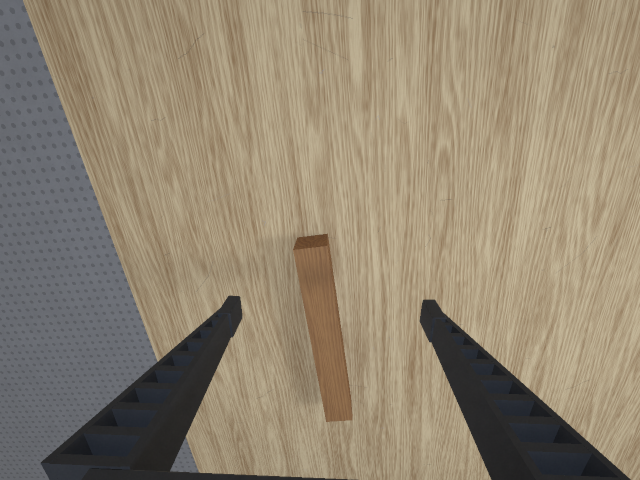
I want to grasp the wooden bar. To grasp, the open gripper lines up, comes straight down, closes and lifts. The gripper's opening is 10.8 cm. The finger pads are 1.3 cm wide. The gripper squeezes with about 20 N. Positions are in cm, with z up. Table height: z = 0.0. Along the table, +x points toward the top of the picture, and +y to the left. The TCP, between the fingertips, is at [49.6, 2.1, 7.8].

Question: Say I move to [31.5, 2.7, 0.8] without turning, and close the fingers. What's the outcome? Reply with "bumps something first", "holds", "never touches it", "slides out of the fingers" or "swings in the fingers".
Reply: never touches it

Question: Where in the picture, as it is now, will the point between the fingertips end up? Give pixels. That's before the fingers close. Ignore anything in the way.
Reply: [323, 414]

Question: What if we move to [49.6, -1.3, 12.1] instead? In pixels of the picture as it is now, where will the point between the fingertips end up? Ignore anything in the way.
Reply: [405, 365]

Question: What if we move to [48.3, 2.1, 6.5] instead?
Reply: [330, 314]
